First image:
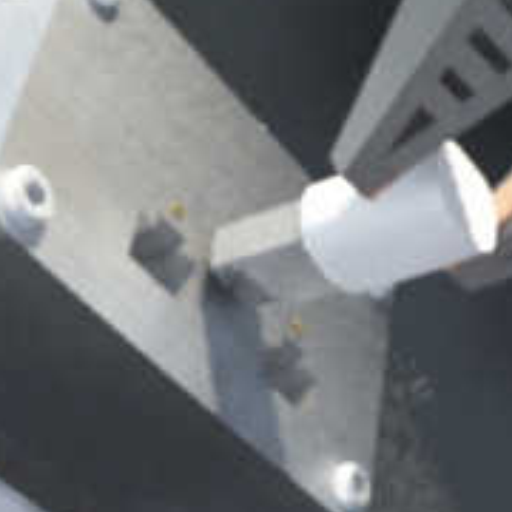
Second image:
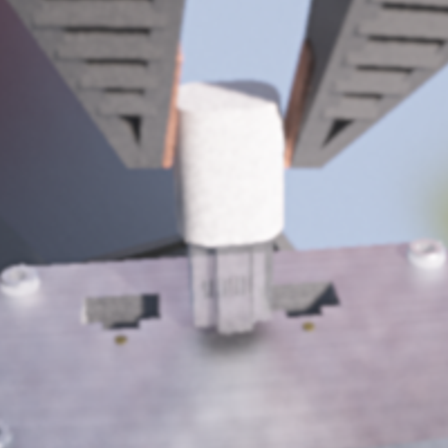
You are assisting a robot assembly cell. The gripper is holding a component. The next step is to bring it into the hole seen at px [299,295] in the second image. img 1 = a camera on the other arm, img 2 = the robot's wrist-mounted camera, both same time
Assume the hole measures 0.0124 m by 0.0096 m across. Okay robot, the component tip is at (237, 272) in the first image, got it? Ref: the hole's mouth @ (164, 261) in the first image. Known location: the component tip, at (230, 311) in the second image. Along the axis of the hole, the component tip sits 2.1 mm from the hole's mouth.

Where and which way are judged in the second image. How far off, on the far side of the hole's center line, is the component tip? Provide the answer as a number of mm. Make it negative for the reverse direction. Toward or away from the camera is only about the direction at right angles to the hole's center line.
-7.5

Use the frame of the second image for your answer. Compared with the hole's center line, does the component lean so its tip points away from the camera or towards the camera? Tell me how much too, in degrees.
0°

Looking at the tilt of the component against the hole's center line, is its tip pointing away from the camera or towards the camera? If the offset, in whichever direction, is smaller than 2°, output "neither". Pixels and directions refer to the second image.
neither

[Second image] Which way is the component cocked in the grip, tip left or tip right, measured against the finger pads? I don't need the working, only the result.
right

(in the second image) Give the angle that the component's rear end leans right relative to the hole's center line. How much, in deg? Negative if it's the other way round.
0

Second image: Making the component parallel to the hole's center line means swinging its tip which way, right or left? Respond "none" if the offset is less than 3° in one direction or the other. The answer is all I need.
none

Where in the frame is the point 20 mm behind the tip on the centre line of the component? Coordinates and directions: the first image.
(364, 230)

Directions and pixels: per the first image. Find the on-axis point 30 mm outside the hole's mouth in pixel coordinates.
(364, 192)

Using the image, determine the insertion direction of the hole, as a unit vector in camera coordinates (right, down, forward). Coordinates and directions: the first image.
[-0.79, 0.35, 0.50]

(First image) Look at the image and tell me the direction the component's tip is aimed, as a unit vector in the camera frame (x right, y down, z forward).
[-0.79, 0.35, 0.50]

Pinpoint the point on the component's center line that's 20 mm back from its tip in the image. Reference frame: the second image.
(228, 194)

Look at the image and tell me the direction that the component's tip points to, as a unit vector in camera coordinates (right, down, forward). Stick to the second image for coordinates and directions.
[0.04, 0.88, 0.47]

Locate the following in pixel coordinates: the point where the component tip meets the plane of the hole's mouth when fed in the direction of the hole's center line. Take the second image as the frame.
(230, 322)

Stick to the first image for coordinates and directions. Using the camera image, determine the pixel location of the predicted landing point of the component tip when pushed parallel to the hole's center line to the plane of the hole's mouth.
(225, 276)

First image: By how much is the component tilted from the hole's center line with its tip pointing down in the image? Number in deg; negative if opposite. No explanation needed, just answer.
0
